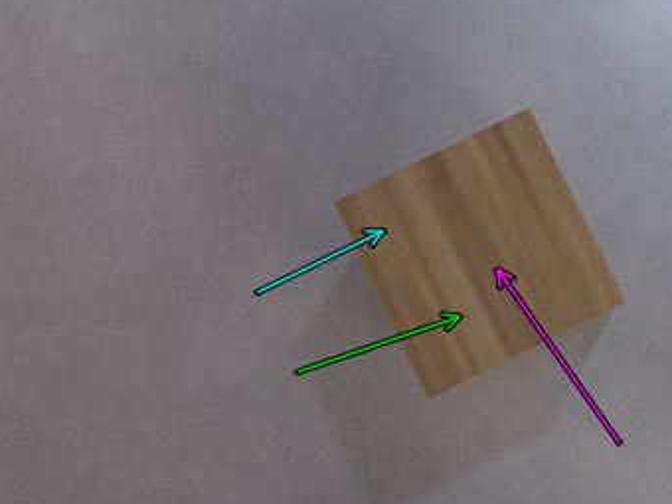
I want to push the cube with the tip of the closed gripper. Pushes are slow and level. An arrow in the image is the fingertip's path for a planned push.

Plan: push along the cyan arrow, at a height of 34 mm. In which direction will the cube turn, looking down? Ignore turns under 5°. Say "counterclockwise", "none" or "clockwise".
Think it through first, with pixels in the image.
The push goes from [257, 292] to [382, 231].
In the image, it goes mostly right.
The center of mass is at [487, 258]. Projected to the push's height, it's at [483, 255].
The push's line passes above the center of mass.
Pushing right, above the center of mass, turns it clockwise.
Answer: clockwise
